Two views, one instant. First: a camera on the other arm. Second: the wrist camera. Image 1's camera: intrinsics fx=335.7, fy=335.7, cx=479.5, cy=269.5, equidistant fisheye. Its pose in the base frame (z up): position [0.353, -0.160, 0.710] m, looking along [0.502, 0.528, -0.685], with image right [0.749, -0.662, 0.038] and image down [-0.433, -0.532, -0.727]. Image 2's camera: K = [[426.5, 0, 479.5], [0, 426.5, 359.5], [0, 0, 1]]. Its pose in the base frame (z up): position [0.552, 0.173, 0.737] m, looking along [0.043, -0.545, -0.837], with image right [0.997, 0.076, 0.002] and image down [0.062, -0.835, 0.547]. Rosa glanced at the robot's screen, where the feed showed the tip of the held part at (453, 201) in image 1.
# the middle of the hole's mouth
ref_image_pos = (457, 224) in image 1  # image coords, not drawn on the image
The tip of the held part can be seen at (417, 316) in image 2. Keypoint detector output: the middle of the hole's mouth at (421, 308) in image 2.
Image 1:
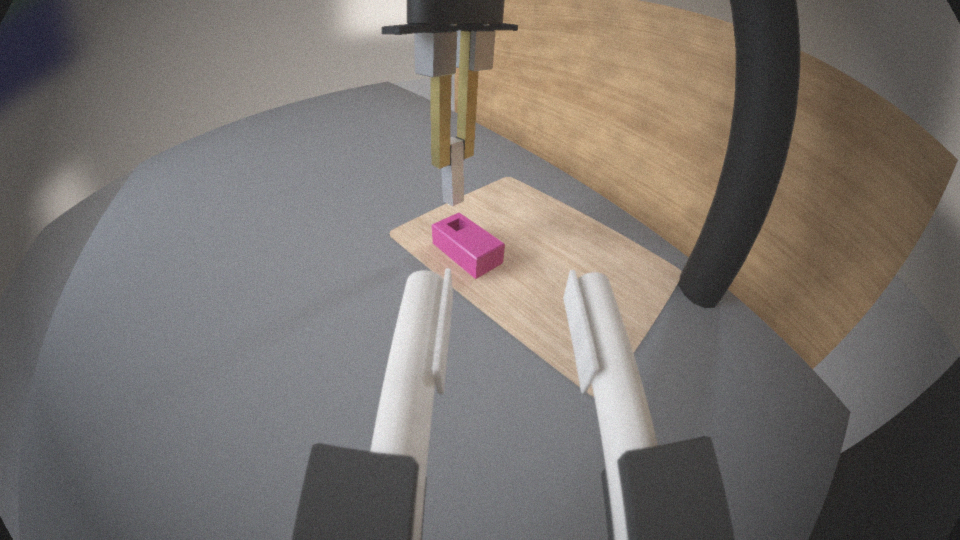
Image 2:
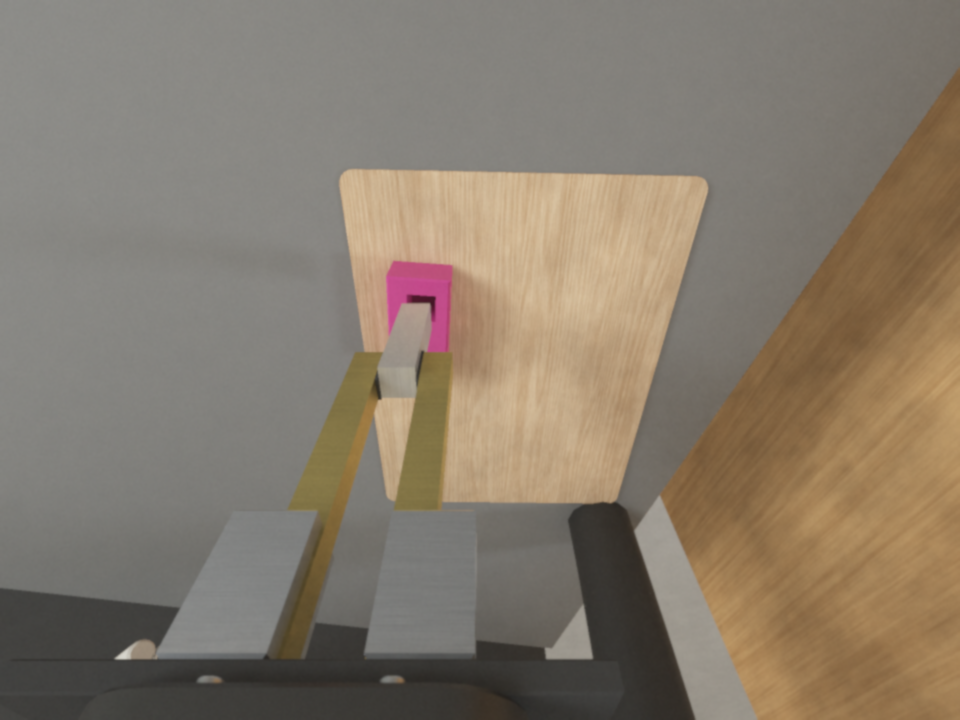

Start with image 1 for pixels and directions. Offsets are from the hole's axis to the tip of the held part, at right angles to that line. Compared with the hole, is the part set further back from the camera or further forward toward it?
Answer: Further back

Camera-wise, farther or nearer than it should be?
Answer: Farther

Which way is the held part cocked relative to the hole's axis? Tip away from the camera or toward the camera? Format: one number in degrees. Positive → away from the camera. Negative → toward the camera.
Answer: -2

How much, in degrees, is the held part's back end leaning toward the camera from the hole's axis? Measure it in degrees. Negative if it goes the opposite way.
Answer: -2

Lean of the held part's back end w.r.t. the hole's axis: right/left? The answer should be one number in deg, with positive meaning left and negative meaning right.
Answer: +2

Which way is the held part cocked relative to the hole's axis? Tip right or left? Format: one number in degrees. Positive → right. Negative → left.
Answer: +2

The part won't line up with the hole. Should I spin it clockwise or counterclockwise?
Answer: Spin it 4° clockwise.

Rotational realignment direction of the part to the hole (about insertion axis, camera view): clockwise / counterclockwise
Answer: clockwise
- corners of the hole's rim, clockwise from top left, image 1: (446, 223), (459, 217), (469, 225), (456, 231)
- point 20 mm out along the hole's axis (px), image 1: (457, 208)
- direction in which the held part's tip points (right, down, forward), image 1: [-0.01, 0.75, 0.66]
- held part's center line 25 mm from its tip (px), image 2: (410, 338)
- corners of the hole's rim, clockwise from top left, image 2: (406, 294), (435, 296), (435, 322), (407, 320)
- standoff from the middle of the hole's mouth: 24.4 mm
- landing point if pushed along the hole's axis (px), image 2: (422, 297)
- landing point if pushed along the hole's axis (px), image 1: (453, 221)
